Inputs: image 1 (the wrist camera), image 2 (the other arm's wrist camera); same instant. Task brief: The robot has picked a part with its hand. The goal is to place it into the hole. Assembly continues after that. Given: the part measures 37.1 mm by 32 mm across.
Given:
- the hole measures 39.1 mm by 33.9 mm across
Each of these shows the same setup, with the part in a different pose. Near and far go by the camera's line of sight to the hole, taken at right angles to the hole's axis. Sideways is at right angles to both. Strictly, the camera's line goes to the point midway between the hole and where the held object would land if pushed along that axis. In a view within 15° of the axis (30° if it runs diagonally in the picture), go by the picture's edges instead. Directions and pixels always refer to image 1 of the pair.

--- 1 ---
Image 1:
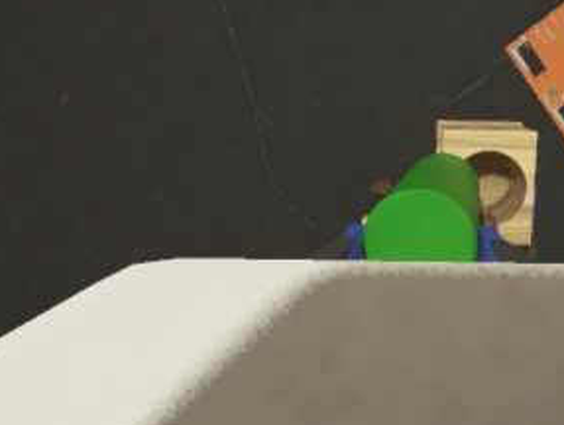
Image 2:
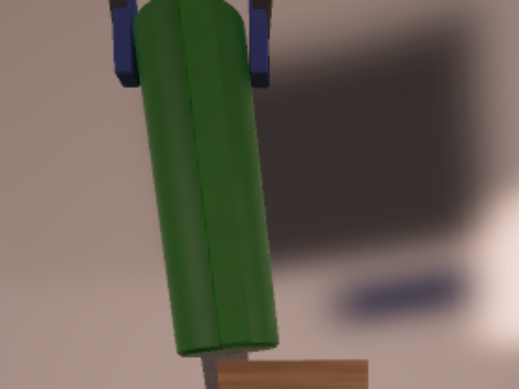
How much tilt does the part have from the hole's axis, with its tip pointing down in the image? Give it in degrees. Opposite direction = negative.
0

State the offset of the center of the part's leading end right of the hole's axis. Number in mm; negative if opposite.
-20.1

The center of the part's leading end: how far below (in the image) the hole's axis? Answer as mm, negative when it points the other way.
-0.4

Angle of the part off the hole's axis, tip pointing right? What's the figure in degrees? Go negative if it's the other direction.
6

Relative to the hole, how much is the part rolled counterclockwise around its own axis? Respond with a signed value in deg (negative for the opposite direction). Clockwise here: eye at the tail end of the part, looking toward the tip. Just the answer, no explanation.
13

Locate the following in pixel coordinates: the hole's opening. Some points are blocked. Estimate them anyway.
[488, 189]

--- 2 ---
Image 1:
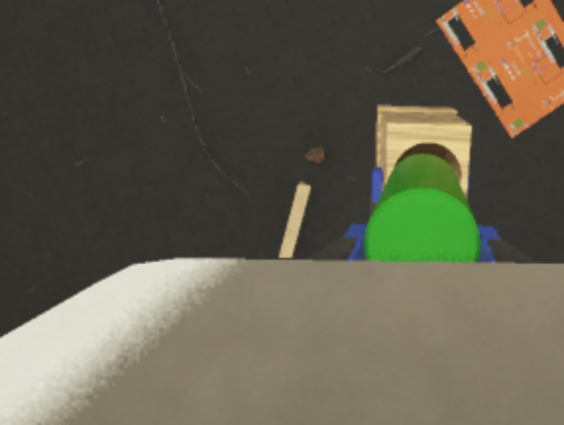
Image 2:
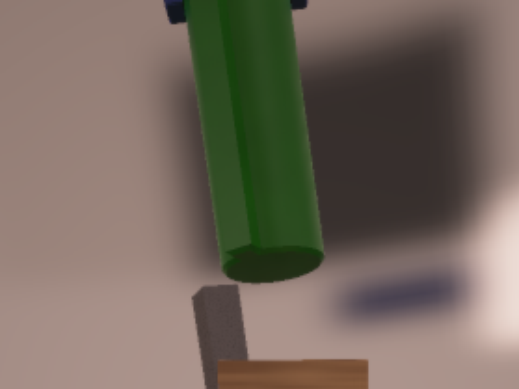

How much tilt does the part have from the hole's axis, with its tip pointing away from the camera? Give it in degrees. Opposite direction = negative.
8

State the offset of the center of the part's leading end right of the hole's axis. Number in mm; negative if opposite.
-4.7

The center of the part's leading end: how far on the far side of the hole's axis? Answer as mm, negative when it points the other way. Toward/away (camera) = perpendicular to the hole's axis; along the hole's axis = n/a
-3.6

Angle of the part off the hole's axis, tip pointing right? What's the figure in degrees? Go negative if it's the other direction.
4

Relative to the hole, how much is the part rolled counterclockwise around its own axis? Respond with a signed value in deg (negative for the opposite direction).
-25

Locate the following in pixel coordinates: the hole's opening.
[427, 177]

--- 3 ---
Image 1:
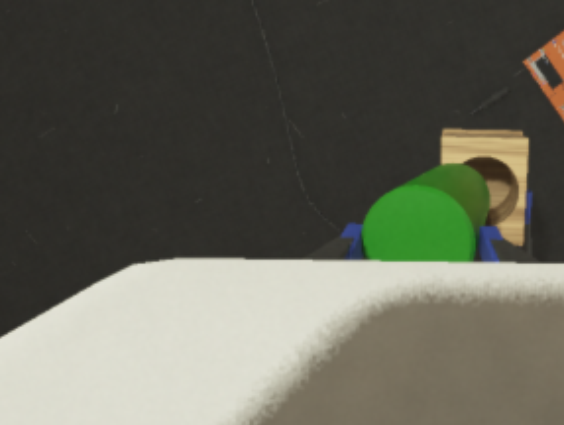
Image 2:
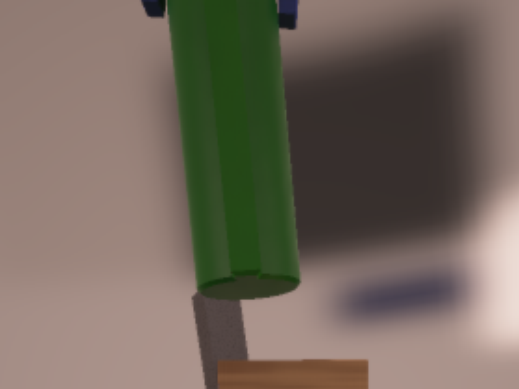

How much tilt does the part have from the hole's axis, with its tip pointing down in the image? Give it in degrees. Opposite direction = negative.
2

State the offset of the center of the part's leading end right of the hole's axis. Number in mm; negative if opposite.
-13.4

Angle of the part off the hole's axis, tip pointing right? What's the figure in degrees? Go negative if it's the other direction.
5

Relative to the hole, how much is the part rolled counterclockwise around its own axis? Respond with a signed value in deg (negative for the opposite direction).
2

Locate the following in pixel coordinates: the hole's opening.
[483, 192]

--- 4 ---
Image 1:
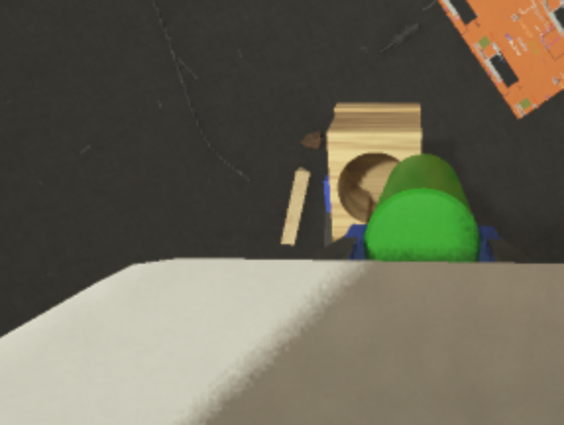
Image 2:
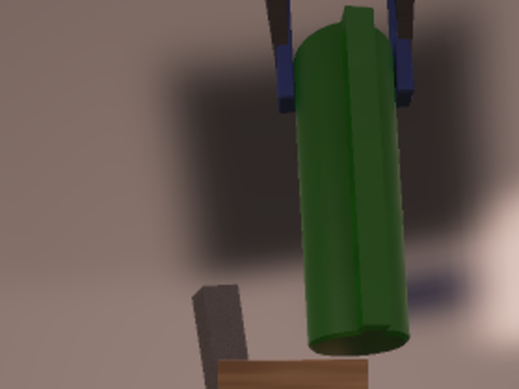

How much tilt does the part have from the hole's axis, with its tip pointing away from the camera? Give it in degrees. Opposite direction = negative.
9

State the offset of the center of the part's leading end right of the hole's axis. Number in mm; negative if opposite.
20.7

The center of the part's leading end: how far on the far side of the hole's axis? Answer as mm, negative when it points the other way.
-1.0

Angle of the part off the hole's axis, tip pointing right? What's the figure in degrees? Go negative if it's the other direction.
3

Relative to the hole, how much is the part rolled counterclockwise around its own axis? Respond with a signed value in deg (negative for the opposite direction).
8

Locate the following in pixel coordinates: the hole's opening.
[375, 189]
